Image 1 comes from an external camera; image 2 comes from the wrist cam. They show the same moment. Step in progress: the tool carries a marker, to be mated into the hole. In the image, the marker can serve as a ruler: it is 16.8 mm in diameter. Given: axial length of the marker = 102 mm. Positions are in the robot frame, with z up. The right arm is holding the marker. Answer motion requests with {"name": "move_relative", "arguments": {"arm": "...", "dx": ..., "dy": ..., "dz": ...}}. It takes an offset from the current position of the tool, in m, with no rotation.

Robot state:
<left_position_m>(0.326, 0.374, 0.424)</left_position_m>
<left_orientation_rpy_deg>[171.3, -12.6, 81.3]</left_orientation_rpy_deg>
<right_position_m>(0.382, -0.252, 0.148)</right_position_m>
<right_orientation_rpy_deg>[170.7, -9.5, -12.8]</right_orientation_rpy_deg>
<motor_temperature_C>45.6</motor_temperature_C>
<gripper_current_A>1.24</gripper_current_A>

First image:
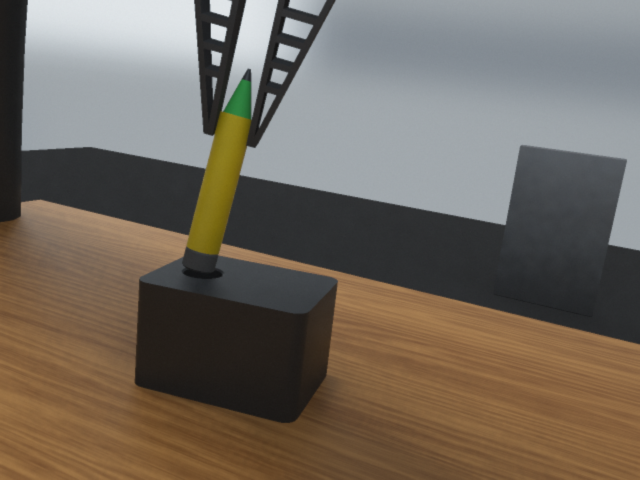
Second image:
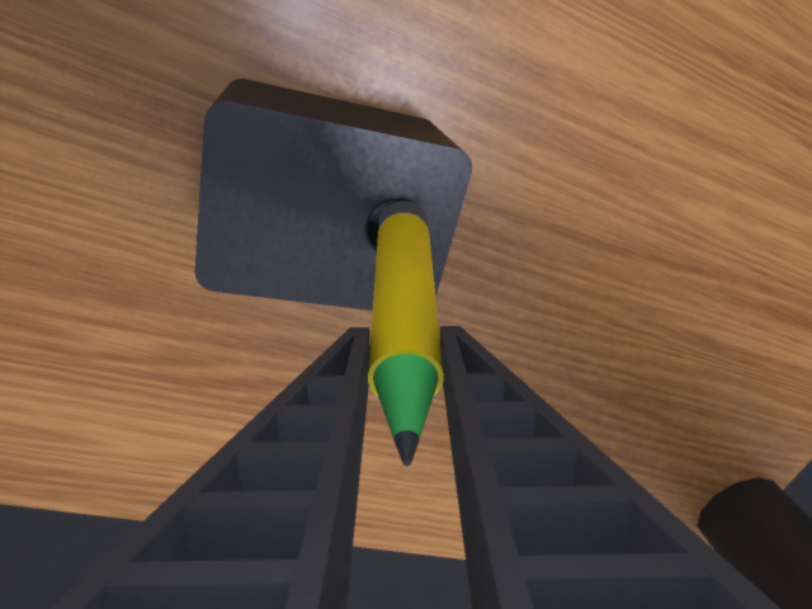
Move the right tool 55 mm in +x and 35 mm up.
{"name": "move_relative", "arguments": {"arm": "right", "dx": 0.055, "dy": 0.000, "dz": 0.035}}
